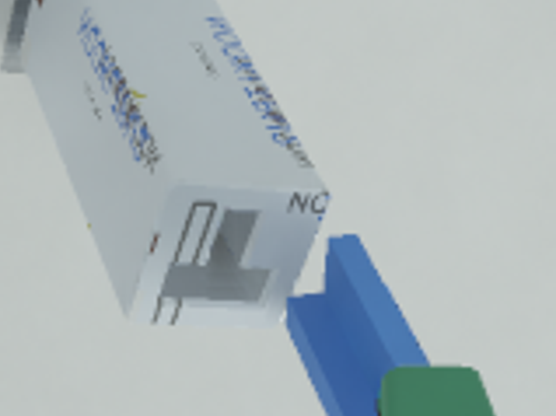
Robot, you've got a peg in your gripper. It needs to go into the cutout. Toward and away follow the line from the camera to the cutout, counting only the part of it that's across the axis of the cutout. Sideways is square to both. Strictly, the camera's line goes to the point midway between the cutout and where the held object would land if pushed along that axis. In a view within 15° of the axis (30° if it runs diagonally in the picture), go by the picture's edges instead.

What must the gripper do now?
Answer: Tilt the peg's tail end 5 degrees away from the camera, pivoting on its tip. Twist it 15 degrees clockwise, as seen from its tail end. Move the peg 10 mm left and 9 mm towards the camera. Then push it straight in.
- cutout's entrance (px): [227, 260]
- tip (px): [338, 278]
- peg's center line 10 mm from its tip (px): [364, 329]
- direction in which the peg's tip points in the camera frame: [-0.17, -0.64, 0.75]
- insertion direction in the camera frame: [-0.23, -0.68, 0.70]
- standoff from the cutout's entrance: 2 mm
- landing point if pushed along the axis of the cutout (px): [331, 267]
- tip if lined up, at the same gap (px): [232, 271]
